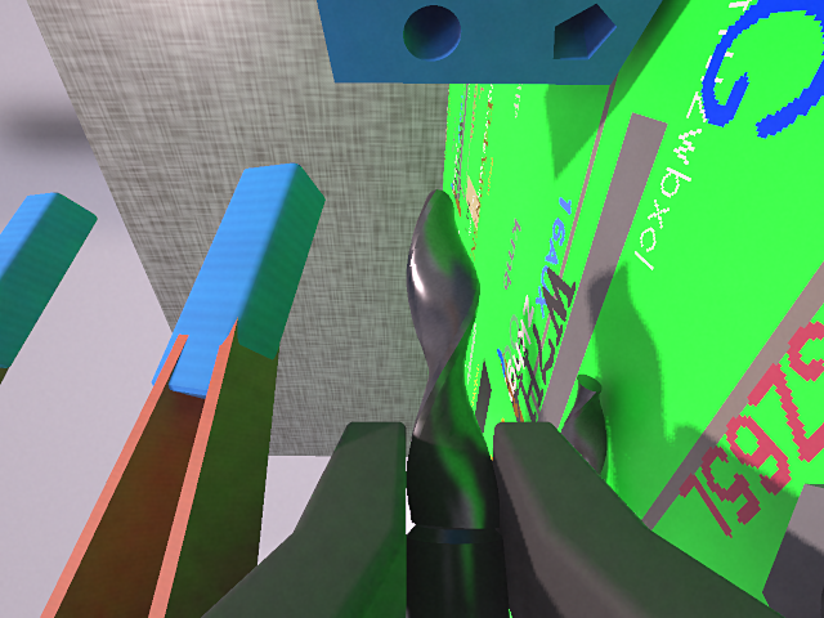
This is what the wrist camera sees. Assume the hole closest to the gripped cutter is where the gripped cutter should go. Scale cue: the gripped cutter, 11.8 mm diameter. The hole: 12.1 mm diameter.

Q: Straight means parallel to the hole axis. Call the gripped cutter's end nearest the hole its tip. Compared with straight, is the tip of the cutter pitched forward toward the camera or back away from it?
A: The tip is pitched back away from the camera.

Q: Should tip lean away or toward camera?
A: toward

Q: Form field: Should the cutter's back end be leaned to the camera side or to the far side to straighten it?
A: The back end should be leaned 7° to the far side.

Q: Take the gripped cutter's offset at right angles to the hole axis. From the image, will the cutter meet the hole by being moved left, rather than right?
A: Yes

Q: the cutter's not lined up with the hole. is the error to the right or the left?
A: to the right
